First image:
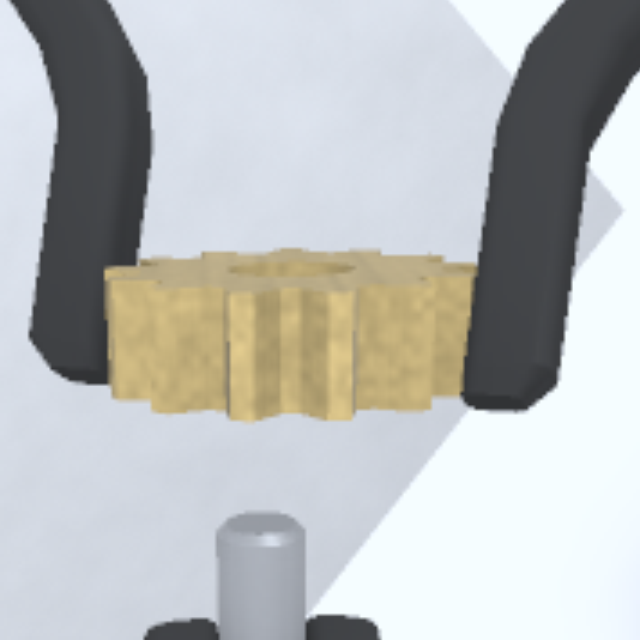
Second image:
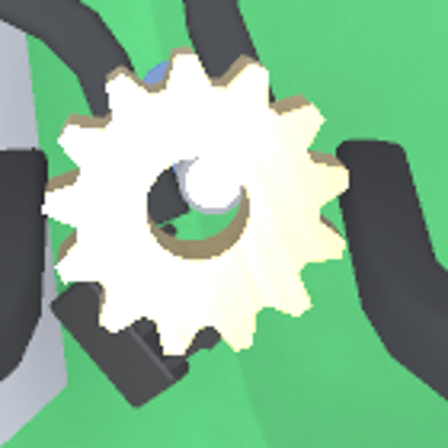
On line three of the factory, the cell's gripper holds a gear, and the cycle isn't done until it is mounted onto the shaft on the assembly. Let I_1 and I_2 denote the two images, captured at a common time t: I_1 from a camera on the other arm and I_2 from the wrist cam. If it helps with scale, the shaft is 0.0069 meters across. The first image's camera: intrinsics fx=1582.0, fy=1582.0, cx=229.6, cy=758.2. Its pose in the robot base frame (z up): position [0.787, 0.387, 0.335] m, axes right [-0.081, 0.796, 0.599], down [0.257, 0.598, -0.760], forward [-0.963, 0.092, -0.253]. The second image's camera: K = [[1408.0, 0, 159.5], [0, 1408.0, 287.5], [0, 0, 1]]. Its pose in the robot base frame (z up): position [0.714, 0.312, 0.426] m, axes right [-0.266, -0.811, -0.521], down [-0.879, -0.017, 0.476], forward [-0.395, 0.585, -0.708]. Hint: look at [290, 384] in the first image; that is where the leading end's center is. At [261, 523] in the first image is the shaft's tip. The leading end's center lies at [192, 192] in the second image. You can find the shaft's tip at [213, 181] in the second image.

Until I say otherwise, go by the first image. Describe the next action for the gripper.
Swing the gear's back end 3 degrees to the near side, pivoting on its leading end. Move the gear 0.0023 m left and 0.0011 m to the far side. Then push it straight on.
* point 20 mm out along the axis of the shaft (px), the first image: [257, 249]
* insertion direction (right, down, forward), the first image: [0.02, 0.89, 0.46]
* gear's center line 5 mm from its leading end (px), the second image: [195, 202]
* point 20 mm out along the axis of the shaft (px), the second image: [226, 210]
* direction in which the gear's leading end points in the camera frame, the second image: [-0.03, -0.25, 0.97]
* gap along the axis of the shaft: 0.0108 m
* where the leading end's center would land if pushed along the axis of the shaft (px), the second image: [188, 178]
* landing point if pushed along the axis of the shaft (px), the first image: [291, 527]
